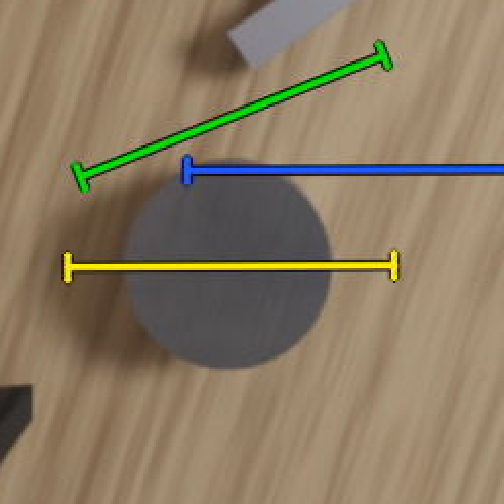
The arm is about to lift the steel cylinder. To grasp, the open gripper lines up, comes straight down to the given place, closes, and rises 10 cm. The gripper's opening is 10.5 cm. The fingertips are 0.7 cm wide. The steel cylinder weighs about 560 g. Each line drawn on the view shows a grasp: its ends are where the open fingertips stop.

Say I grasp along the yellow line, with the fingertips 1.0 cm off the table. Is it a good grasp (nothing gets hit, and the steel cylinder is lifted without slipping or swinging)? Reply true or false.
true
